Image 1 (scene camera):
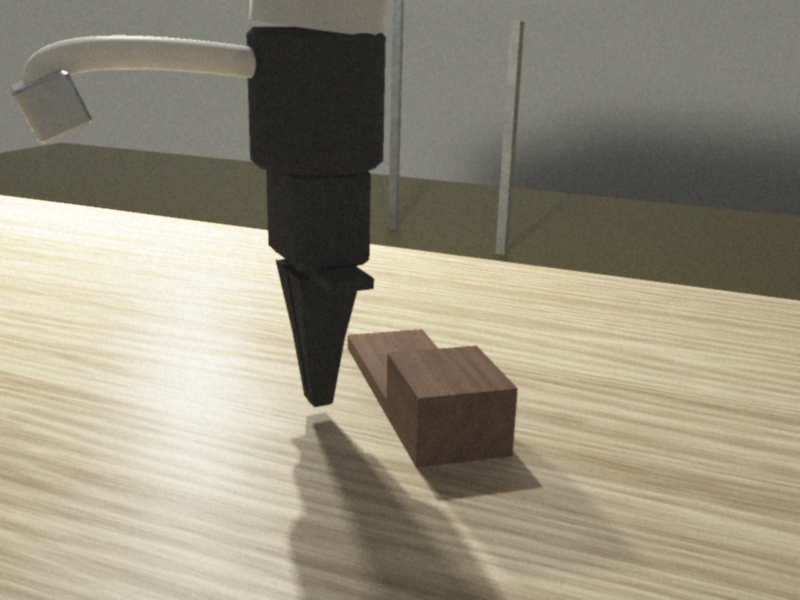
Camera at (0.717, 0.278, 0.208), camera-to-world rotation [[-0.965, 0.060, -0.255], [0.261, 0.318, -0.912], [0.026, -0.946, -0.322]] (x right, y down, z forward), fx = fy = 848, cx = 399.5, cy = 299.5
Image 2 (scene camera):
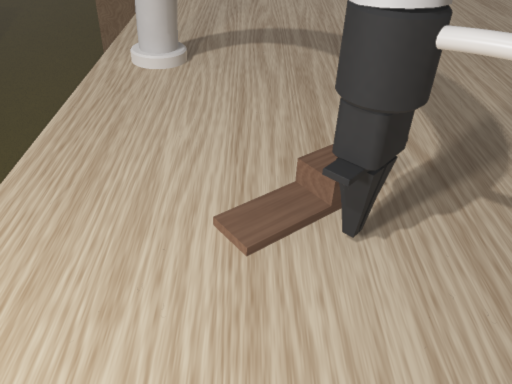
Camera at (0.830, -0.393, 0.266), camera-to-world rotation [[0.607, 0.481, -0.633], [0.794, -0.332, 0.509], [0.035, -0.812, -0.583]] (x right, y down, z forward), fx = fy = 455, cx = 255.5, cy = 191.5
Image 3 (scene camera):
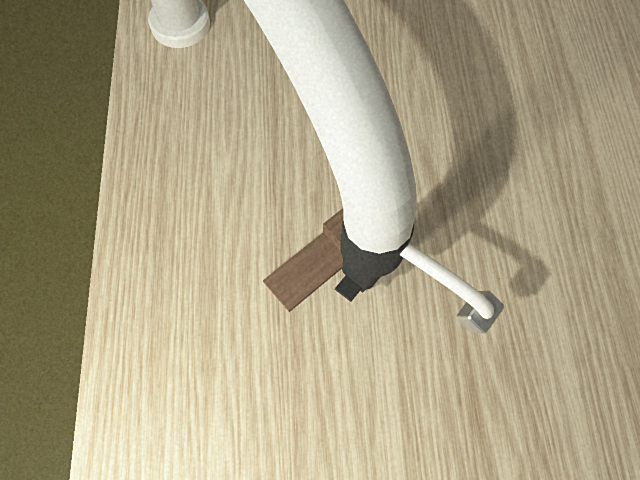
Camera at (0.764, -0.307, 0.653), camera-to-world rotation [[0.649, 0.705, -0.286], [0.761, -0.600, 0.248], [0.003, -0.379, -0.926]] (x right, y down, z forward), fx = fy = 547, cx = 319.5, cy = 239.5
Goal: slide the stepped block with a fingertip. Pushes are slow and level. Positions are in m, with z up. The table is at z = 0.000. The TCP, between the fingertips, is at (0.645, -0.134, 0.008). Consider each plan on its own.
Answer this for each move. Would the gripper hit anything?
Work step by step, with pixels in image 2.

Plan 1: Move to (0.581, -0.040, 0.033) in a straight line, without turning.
Path of the gripper's tip: (351, 231) to (372, 146)
Height above the table: 0.008 m to 0.033 m
After 0.048 m, a finger hits the stepped block at (362, 169).
Answer: Yes

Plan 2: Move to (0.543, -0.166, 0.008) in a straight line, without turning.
Path of the gripper's tip: (351, 231) to (253, 188)
Height above the table: 0.008 m to 0.008 m
After 0.030 m, a finger hits the stepped block at (321, 210).
Answer: Yes
